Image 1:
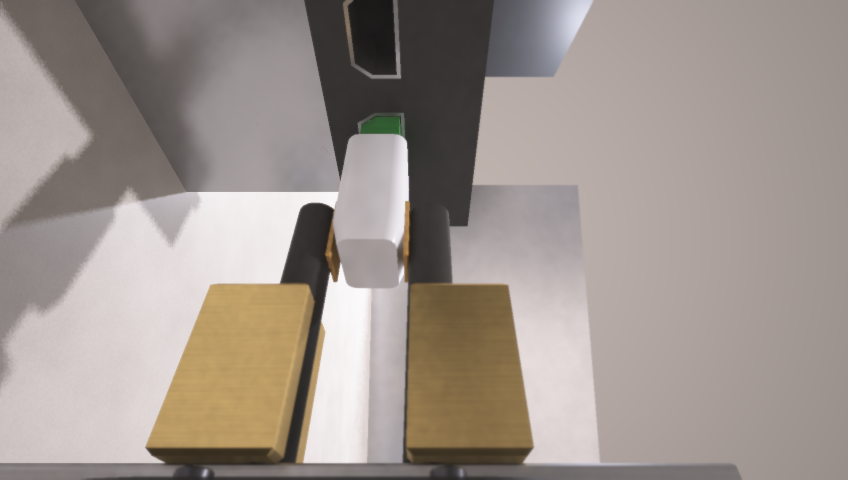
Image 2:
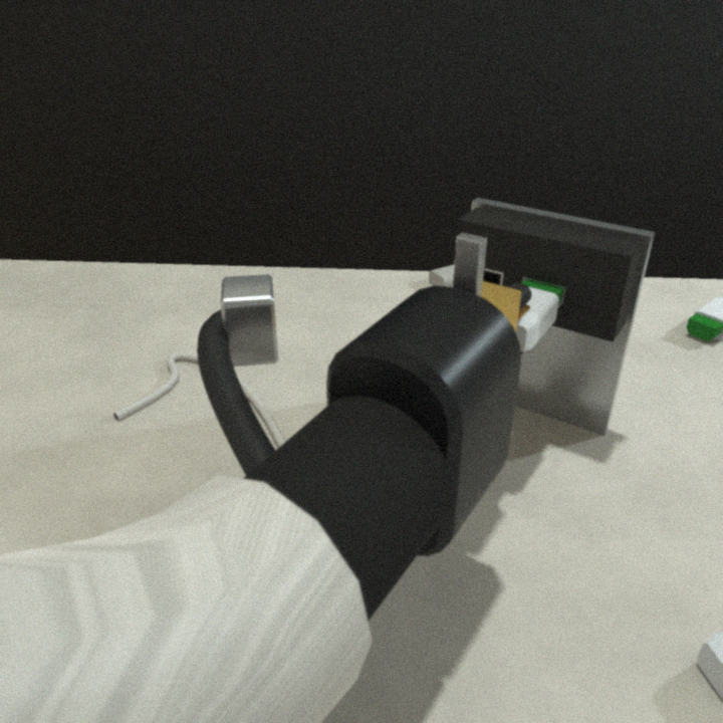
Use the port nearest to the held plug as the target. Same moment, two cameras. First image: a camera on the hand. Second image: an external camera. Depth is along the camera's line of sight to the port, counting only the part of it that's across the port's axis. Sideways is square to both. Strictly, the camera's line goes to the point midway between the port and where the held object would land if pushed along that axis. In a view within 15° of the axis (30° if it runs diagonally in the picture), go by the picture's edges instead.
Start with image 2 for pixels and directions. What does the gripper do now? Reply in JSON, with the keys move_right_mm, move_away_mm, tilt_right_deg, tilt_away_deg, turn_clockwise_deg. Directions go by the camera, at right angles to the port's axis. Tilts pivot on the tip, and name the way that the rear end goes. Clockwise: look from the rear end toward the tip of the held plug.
{"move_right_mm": -0.1, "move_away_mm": -0.1, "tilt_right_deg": 0, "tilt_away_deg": 0, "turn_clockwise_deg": 0}
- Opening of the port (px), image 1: (382, 143)
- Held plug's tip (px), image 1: (382, 144)
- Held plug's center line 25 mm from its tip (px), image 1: (377, 196)
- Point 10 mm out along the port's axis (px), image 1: (380, 163)
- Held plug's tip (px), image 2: (542, 294)
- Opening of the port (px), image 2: (542, 294)
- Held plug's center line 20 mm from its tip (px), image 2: (528, 309)
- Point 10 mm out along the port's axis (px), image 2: (535, 301)
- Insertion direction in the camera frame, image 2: [0.54, -0.45, 0.71]
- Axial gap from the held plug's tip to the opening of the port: 0 mm
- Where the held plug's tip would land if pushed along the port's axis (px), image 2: (542, 294)
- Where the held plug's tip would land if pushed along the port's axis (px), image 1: (382, 143)
